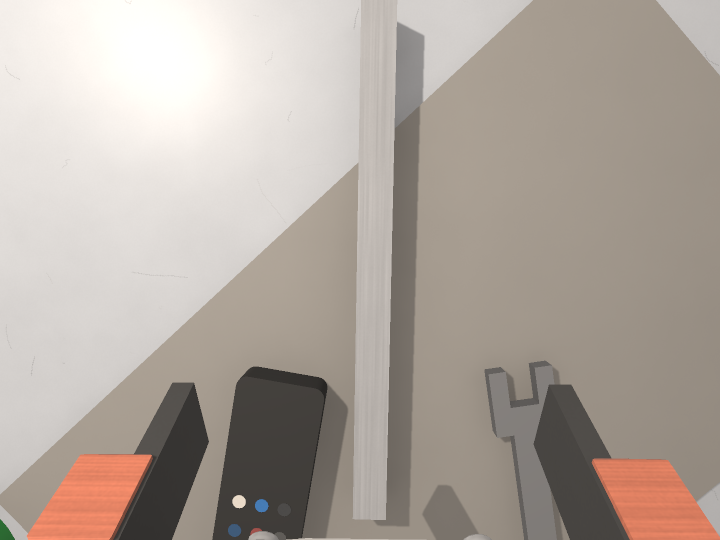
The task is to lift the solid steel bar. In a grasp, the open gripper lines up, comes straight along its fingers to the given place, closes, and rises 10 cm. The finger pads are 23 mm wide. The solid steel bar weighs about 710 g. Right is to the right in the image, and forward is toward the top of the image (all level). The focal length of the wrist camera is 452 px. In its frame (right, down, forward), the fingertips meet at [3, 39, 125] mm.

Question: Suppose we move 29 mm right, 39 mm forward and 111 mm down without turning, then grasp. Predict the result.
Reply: It's held firmly, and lifts cleanly.

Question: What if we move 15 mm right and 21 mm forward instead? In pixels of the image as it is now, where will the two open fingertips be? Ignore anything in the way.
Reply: [254, 337] and [596, 339]

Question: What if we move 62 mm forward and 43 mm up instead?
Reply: [103, 156] and [645, 153]

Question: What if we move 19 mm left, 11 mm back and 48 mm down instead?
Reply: [200, 391] and [440, 392]

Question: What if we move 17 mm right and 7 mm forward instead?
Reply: [262, 387] and [602, 389]
